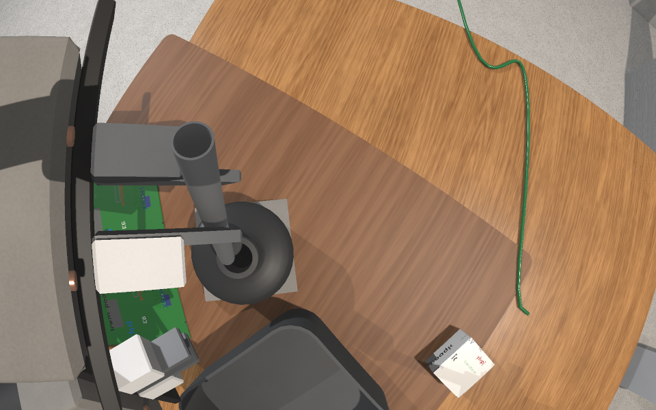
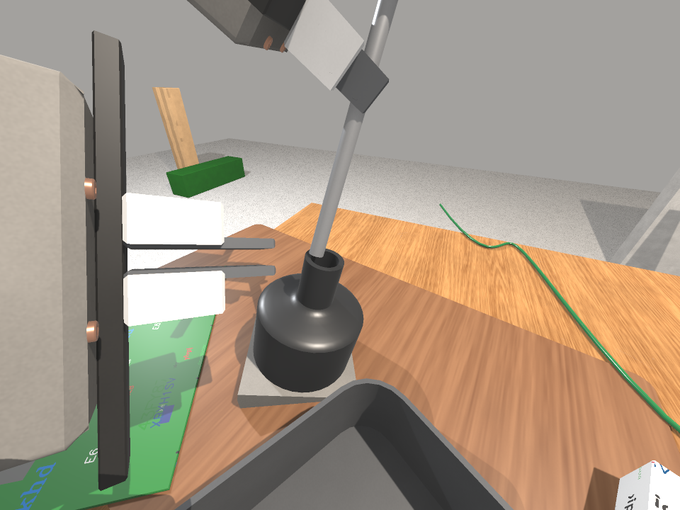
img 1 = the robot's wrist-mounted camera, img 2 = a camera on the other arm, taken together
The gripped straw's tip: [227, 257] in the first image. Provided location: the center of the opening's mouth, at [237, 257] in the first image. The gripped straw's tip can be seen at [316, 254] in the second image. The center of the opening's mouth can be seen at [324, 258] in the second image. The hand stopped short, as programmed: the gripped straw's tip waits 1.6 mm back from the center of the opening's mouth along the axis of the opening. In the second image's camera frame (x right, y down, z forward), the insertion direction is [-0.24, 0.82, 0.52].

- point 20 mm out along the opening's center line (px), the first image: [233, 260]
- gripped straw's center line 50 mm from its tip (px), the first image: [220, 237]
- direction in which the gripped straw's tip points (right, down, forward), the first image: [-0.22, 0.33, 0.92]
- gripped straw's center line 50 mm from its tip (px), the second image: [339, 170]
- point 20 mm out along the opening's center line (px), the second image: [332, 229]
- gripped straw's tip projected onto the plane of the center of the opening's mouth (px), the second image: [315, 256]
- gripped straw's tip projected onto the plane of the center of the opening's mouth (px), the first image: [227, 257]
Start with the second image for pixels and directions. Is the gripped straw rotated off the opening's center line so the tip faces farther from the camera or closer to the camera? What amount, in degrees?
closer, 14°
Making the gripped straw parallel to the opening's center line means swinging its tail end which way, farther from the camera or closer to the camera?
closer
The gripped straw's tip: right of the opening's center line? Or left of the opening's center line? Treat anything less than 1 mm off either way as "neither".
left
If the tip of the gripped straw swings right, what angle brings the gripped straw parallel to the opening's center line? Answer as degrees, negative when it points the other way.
2
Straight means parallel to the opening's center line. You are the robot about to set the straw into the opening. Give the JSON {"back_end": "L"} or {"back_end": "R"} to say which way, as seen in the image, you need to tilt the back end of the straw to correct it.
{"back_end": "L"}
